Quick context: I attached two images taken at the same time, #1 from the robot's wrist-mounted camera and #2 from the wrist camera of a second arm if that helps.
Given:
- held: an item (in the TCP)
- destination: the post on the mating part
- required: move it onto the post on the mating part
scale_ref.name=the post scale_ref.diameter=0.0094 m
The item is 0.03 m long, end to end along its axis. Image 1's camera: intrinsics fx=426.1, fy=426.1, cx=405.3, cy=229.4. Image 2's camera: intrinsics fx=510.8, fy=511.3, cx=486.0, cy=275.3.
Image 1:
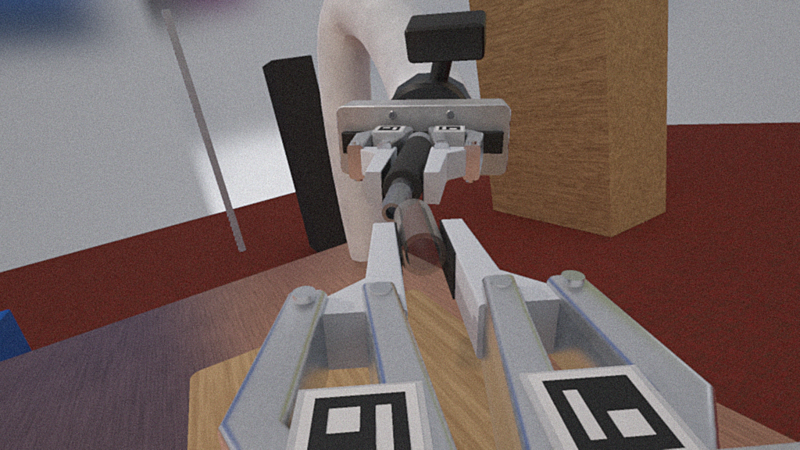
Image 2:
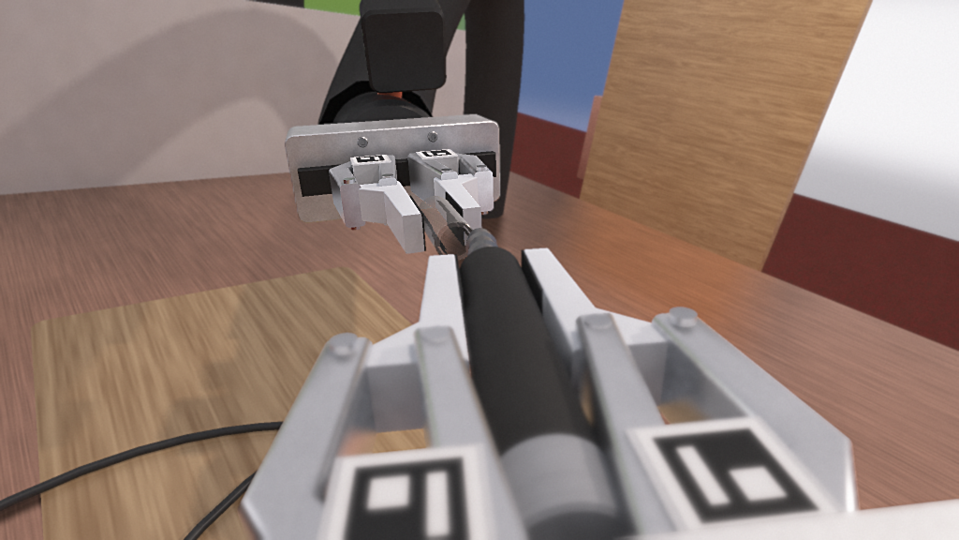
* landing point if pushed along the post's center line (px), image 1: (413, 215)

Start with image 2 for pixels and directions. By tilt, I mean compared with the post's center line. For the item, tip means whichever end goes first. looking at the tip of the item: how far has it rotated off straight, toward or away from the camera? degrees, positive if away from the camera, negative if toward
+3°

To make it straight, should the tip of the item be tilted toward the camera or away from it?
The tip should be tilted 3° toward the camera.

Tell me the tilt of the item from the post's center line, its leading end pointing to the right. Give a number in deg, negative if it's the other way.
+11
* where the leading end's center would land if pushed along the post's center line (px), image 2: (455, 243)
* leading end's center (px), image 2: (455, 241)
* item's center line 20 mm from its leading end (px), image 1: (419, 239)

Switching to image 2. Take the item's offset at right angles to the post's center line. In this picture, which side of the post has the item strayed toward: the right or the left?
It has strayed toward the left.

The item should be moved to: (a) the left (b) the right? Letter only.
b
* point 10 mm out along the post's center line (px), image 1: (387, 224)
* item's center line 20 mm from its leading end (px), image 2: (441, 222)
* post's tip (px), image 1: (392, 213)
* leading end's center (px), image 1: (412, 216)
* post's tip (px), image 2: (479, 239)
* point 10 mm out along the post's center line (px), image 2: (476, 229)

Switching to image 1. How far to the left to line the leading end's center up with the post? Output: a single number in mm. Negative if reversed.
+7.1

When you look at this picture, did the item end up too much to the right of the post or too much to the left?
right
